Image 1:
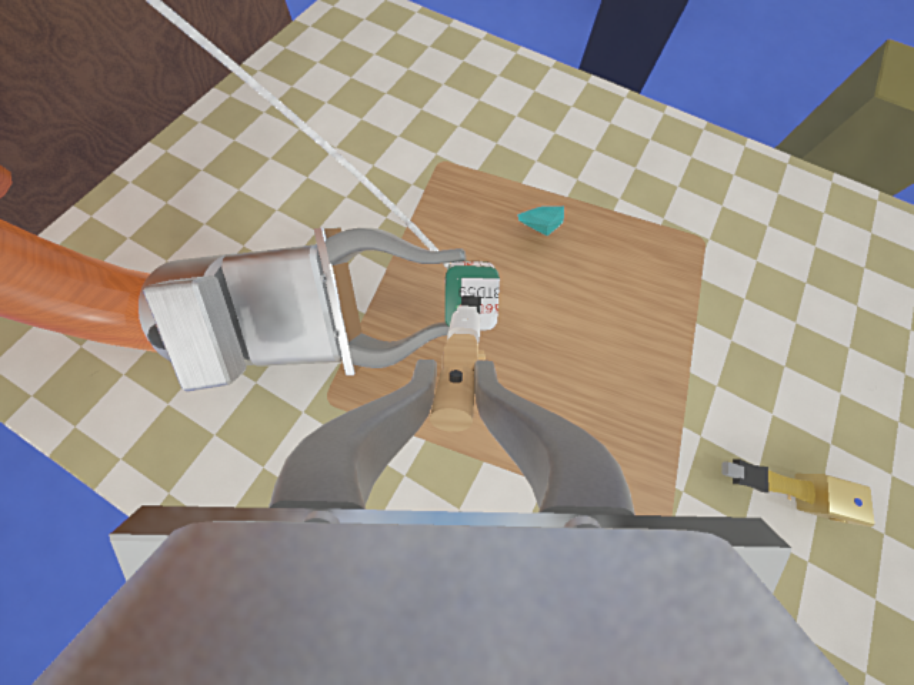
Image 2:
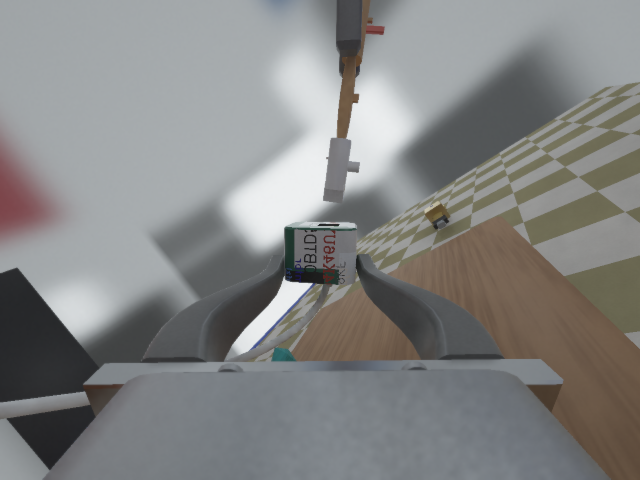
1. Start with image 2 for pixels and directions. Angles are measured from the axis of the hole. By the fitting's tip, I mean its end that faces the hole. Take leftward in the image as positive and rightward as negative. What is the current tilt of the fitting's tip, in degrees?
7°
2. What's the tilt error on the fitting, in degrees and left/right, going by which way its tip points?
7° left
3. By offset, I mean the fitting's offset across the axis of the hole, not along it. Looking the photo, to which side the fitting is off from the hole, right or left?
Right
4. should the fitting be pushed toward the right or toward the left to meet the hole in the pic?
toward the left
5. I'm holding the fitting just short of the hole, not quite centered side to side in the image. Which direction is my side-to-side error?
Rightward.
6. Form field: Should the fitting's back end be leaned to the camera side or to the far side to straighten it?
The back end should be leaned 5° to the far side.
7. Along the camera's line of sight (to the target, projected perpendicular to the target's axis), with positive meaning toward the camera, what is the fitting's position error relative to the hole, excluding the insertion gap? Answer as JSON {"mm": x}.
{"mm": 2.7}
